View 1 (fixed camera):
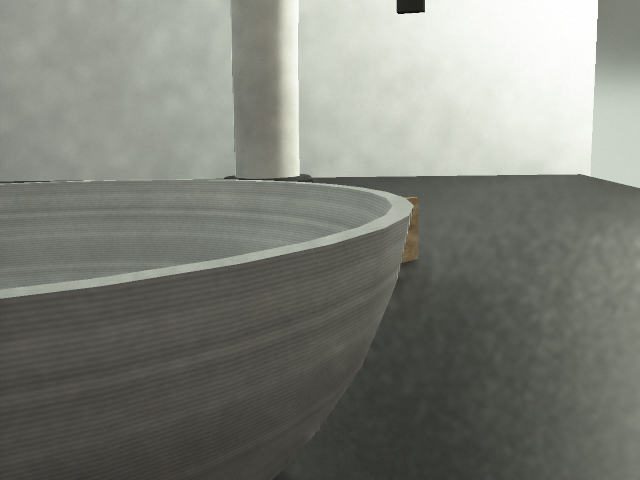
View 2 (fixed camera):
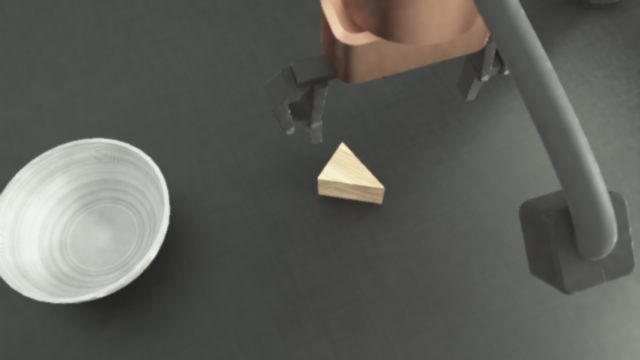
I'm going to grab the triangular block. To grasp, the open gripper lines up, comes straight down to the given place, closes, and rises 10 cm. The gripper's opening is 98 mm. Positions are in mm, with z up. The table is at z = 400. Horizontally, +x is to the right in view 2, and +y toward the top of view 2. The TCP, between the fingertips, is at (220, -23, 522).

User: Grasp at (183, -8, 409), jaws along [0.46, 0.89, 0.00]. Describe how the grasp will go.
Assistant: It's held firmly, and lifts cleanly.
